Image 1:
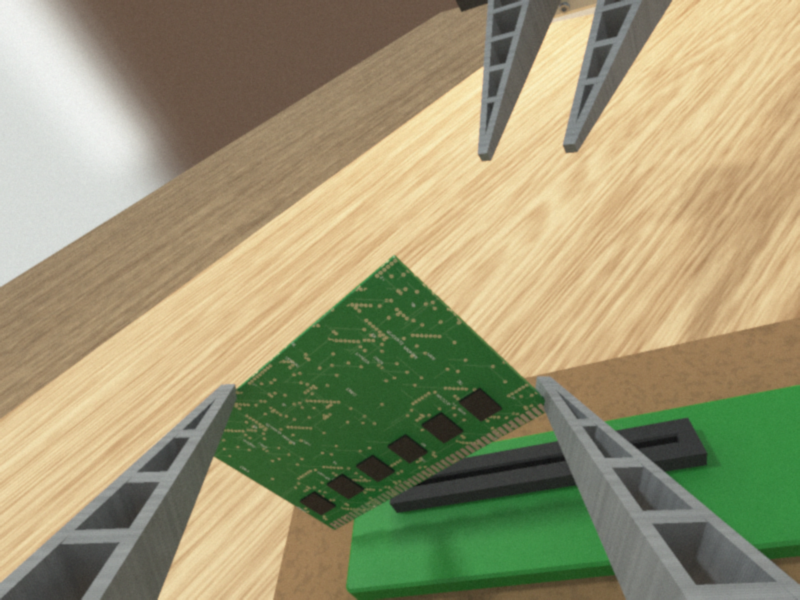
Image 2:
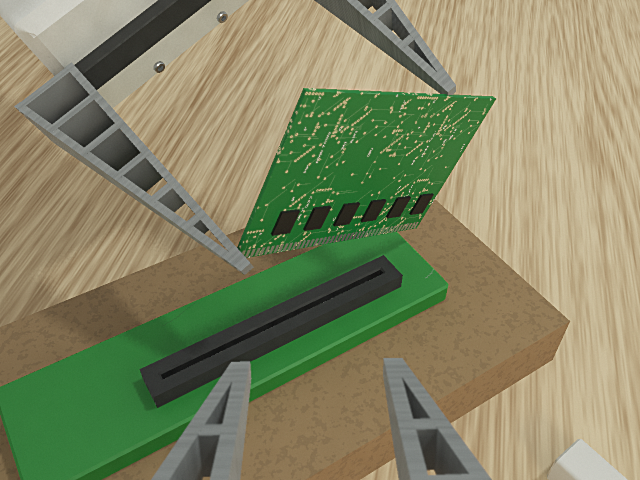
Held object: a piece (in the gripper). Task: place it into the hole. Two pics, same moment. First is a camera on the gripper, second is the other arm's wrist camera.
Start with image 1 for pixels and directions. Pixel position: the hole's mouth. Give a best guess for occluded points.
(530, 463)
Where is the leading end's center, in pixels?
(430, 475)
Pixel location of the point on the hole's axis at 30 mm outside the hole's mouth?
(509, 410)
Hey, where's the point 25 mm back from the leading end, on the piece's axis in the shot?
(375, 434)
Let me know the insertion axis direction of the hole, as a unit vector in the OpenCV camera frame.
[0.37, 0.73, 0.57]
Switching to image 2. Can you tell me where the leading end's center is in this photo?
(336, 241)
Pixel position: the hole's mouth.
(280, 319)
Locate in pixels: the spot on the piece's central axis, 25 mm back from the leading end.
(363, 189)
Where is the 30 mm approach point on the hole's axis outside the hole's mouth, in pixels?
(276, 263)
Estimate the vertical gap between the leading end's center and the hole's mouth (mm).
17.5
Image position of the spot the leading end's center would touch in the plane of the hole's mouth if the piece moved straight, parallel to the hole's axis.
(335, 272)
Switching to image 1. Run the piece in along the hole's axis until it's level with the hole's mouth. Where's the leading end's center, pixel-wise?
(447, 501)
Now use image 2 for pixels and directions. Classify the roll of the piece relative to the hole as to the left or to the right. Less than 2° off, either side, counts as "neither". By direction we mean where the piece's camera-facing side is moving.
Right
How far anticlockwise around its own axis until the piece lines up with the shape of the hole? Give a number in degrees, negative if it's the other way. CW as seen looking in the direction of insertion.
-3
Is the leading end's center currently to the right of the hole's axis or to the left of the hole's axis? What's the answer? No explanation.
Right
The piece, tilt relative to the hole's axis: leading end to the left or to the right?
Left
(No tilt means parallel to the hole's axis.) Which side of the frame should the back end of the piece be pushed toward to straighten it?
Left
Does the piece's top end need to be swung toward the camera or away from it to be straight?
The top end needs to be swung toward the camera.
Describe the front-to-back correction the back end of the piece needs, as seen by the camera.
Leaning toward the camera
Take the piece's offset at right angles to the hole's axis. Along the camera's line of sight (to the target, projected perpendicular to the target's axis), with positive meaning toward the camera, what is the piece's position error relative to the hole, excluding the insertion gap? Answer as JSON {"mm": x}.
{"mm": -22.8}
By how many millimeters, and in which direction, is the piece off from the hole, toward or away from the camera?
22.8 mm away from the camera
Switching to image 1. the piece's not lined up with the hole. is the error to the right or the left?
to the left
